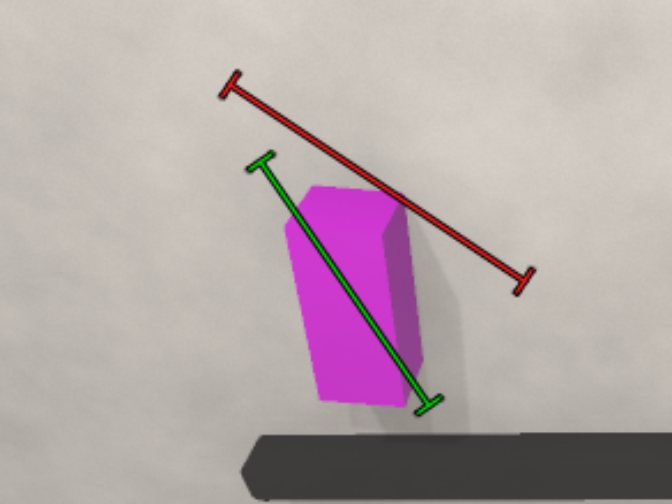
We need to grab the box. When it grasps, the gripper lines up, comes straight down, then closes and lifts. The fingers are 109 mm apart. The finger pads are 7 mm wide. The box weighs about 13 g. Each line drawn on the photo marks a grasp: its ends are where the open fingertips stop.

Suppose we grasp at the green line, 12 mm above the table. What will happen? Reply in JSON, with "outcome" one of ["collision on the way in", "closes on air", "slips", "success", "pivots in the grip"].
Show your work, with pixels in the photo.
Open fingertips: (260, 161) and (428, 405)
Way in: clear.
The fingers overlap it by 13 mm from their tips.
Width at the pads: 79 mm
Once gripped, the pads press on it head-on.
Weight: about 13 g
Center of mass: (360, 300), 3 mm horizontally from the middle of where it's gripped
The pads can hold that.
Answer: {"outcome": "success"}
